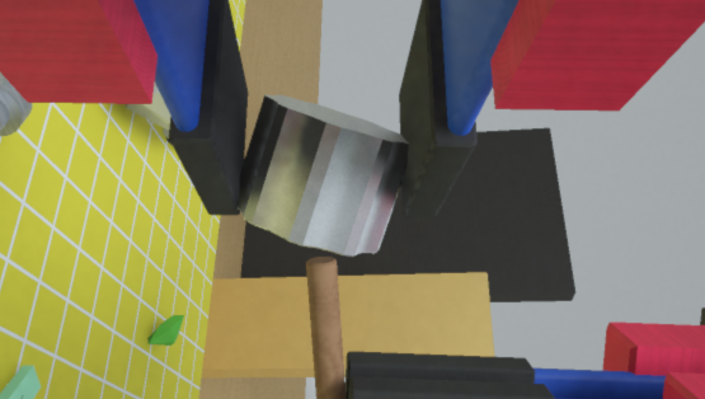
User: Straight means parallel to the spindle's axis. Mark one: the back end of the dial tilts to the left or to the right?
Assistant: right
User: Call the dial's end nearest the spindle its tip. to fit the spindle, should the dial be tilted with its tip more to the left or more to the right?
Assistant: right
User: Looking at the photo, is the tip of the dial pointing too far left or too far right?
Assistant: It's pointing too far left.
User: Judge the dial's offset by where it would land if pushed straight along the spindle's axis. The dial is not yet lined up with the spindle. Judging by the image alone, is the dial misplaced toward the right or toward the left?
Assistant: Toward the left
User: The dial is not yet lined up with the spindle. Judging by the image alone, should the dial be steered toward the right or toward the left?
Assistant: Toward the right
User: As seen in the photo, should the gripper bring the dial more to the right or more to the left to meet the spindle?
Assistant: It should bring it more to the right.
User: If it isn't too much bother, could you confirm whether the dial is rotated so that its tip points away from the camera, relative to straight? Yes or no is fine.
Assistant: Yes
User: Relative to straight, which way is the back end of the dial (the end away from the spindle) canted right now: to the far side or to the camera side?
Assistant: Camera side
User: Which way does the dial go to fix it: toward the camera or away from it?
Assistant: Toward the camera, 1.7 mm.
